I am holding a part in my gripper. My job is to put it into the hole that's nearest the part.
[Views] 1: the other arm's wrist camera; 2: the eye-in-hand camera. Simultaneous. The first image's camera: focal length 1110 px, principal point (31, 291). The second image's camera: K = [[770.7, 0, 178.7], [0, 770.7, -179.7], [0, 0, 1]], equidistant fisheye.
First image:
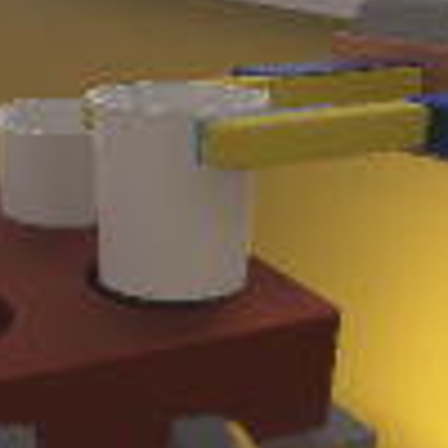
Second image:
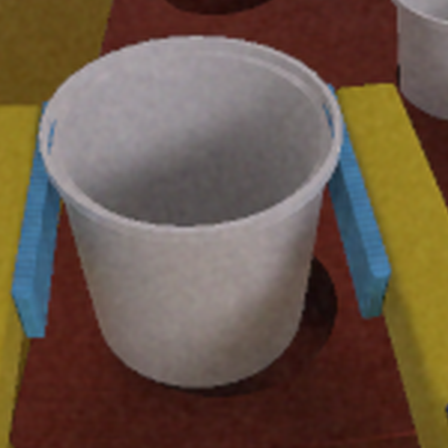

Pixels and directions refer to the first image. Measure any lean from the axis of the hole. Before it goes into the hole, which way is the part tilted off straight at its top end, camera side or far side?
Far side
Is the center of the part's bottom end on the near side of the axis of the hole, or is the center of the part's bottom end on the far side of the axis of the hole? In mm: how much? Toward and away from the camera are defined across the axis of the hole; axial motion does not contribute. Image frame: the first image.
3.6 mm to the near side
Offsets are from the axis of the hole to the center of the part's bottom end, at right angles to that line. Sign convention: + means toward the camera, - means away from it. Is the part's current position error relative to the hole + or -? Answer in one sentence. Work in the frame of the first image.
The error is +.
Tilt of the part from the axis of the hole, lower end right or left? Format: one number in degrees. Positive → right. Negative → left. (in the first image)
1
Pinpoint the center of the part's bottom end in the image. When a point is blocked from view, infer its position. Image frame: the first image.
(172, 277)
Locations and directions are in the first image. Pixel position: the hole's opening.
(161, 277)
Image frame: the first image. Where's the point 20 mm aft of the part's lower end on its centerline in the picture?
(174, 195)
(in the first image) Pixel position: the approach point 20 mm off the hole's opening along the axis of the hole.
(165, 199)
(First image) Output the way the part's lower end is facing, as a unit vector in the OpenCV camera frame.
[0.01, 0.95, 0.31]
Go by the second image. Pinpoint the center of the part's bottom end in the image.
(199, 303)
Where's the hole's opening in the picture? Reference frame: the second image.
(225, 306)
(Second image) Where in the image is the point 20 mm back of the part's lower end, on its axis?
(195, 231)
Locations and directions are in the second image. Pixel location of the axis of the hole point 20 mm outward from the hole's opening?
(213, 233)
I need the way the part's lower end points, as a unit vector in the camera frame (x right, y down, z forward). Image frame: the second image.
[0.04, 0.95, 0.32]
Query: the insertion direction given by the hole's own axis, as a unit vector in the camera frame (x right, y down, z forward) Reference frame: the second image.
[0.13, 0.95, 0.29]
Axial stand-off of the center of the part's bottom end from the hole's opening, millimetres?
1.8 mm
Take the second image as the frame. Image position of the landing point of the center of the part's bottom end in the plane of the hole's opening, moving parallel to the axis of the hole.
(200, 309)
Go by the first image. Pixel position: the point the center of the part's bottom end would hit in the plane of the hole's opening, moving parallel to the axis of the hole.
(171, 283)
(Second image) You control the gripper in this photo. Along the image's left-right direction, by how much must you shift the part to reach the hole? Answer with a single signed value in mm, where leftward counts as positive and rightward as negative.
-4.3 mm
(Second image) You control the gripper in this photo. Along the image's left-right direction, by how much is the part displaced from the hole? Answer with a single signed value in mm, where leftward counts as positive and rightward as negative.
+4.3 mm
